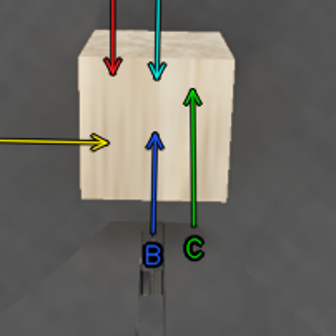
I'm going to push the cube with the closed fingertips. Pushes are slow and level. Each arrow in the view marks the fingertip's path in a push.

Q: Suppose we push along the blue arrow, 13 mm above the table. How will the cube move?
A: It slides along with almost no turn.
